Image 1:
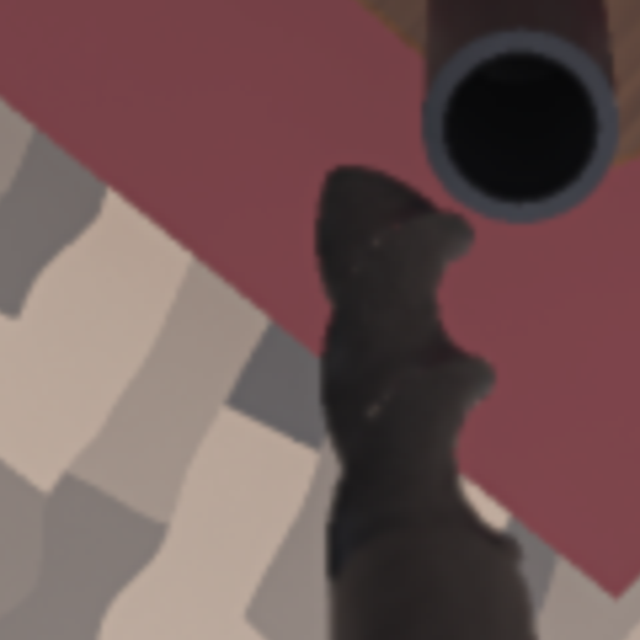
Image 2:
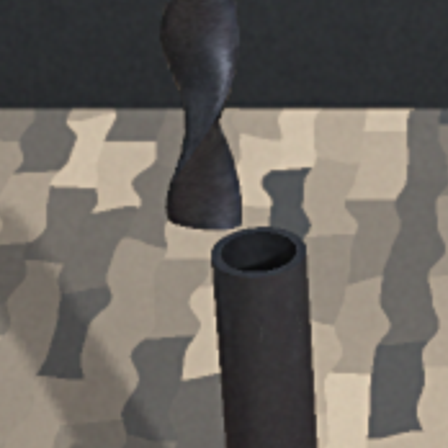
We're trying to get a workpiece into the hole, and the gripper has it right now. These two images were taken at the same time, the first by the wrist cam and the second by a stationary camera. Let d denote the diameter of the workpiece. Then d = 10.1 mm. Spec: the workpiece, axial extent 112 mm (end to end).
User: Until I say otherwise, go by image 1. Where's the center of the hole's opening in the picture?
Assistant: (520, 128)
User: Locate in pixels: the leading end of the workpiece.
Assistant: (392, 215)
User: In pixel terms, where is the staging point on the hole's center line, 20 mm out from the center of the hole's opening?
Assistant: (523, 226)
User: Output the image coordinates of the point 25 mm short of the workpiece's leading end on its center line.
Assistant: (405, 350)
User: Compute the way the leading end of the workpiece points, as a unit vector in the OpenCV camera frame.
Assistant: [-0.06, -0.48, 0.88]
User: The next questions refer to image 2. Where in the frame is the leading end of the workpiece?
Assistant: (204, 221)
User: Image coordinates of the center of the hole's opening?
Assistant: (258, 251)
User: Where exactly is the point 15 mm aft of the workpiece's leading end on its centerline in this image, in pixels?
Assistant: (201, 120)
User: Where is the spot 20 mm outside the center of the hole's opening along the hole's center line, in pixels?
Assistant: (250, 123)
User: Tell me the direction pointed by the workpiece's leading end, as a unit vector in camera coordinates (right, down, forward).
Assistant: [-0.04, 0.90, 0.44]
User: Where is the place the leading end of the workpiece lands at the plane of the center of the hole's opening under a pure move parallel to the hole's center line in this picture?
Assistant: (208, 277)
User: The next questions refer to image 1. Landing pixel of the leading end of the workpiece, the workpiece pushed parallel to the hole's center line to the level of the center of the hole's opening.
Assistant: (395, 172)
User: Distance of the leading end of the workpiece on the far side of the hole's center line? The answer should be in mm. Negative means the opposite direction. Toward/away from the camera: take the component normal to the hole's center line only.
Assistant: 3
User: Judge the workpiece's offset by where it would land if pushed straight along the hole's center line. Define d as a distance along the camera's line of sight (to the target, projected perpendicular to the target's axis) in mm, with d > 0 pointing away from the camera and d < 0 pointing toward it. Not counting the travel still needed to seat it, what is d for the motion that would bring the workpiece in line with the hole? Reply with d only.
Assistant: -3
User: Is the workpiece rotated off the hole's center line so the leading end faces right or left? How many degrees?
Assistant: 3° left
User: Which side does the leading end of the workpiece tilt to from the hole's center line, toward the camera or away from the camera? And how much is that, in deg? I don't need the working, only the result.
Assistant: 0°
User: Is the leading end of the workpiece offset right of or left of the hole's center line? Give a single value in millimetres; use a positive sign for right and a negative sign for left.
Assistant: -8
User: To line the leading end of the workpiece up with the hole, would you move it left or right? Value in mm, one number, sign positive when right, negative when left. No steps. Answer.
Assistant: 8
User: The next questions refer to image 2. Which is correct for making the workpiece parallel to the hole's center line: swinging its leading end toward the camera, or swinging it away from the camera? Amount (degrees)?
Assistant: 1° away
